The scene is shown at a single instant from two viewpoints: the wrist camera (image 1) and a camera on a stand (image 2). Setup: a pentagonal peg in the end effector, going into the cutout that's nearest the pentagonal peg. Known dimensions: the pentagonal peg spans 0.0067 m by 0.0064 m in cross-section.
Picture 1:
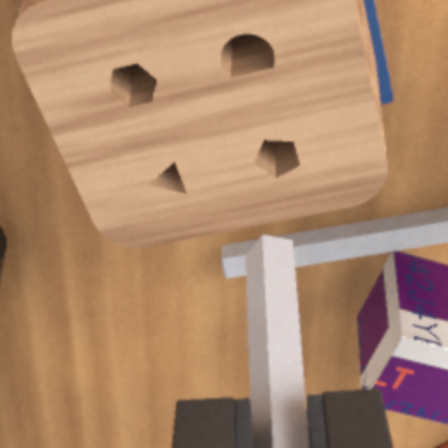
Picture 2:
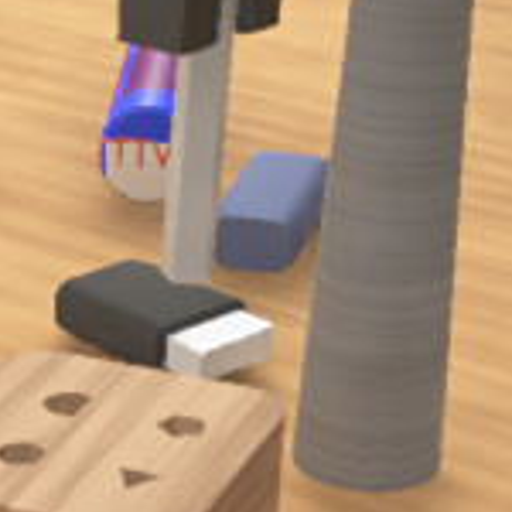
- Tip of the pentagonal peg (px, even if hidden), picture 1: (271, 251)
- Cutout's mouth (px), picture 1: (277, 157)
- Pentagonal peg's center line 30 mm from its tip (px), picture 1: (281, 422)
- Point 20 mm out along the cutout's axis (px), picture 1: (276, 243)
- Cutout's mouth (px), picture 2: (182, 425)
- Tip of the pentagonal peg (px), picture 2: (186, 277)
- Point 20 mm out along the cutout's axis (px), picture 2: (188, 286)
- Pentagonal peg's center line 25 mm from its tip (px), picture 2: (203, 82)
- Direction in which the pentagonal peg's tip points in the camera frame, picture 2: [-0.06, 0.84, 0.54]
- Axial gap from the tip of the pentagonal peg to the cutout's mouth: 21.4 mm
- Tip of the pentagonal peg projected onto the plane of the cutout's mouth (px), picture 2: (180, 427)
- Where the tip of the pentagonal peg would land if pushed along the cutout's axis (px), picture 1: (272, 158)
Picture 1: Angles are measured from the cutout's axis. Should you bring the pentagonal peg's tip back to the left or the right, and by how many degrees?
The right, 3°
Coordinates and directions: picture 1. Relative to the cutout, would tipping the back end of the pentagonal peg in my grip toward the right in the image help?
No
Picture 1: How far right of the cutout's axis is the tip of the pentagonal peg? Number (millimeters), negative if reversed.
-0.7
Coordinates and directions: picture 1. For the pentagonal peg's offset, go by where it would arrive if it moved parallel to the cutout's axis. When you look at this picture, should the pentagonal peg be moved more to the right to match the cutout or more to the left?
right
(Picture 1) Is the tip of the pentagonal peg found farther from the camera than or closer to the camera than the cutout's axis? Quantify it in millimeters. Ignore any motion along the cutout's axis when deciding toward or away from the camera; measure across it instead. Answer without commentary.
Farther, 0.1 mm
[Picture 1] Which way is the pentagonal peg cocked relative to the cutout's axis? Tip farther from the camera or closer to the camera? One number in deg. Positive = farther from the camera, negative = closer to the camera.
-1
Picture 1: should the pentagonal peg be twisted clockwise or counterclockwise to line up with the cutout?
counterclockwise
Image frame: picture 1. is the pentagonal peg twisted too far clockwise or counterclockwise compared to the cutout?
clockwise
